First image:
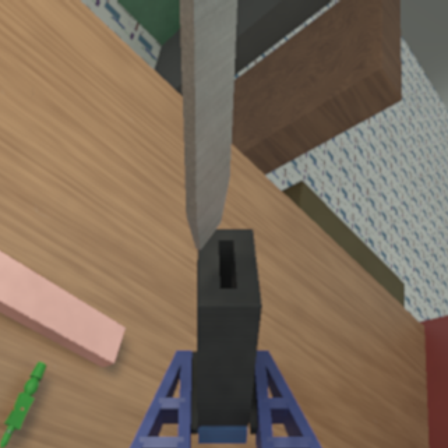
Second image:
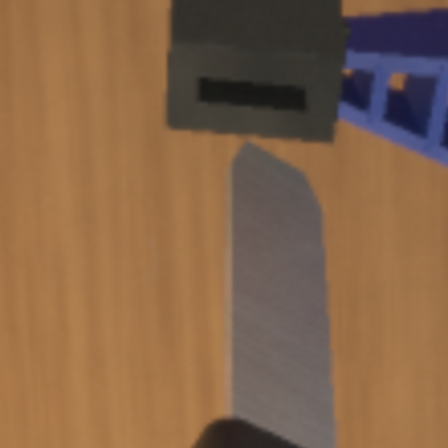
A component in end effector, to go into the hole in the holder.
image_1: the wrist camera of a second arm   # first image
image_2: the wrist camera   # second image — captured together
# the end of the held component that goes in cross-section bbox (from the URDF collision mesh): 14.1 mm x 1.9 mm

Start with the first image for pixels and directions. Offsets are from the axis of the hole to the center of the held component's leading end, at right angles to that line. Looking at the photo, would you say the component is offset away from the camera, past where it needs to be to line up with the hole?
No
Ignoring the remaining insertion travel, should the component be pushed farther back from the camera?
Yes.
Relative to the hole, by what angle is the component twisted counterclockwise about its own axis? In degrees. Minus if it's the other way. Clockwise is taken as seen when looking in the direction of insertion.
-24
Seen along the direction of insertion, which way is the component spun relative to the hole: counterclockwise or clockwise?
It's spun clockwise.
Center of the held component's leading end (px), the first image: [208, 235]
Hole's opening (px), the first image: [227, 263]
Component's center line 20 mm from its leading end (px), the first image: [209, 126]
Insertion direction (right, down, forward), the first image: [0.00, 0.69, 0.72]
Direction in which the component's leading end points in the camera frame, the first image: [0.00, 0.69, 0.72]
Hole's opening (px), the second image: [253, 94]
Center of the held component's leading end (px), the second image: [273, 158]
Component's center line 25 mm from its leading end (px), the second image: [276, 264]
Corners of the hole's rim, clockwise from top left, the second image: [198, 77], [310, 88], [307, 112], [196, 101]
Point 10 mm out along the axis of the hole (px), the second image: [254, 133]
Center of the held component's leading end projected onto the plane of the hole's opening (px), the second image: [272, 124]
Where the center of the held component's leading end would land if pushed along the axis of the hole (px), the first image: [208, 273]
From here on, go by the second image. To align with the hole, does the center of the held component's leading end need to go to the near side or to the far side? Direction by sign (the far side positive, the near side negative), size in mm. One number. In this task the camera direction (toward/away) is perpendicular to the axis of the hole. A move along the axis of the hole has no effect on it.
-4
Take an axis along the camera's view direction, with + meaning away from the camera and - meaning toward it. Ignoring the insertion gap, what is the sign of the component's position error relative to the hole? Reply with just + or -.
+
